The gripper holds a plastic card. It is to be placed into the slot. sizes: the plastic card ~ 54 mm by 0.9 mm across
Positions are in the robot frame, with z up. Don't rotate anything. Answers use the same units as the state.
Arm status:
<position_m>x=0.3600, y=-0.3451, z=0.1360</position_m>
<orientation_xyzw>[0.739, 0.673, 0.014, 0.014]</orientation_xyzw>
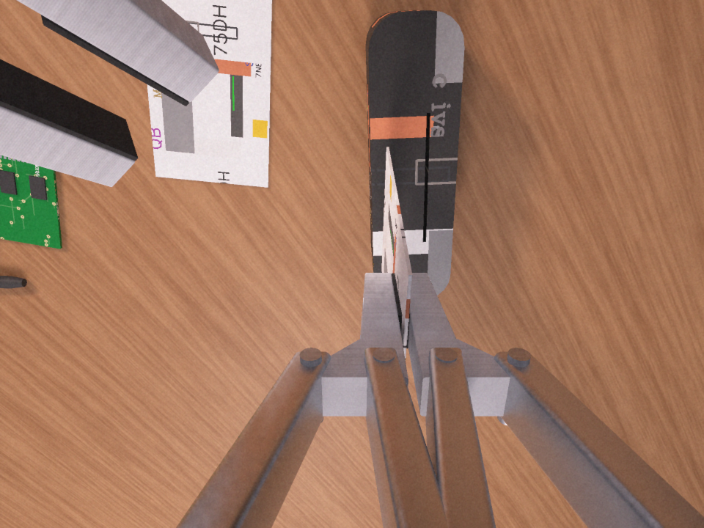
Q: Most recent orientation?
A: [0.739, 0.673, 0.014, 0.014]
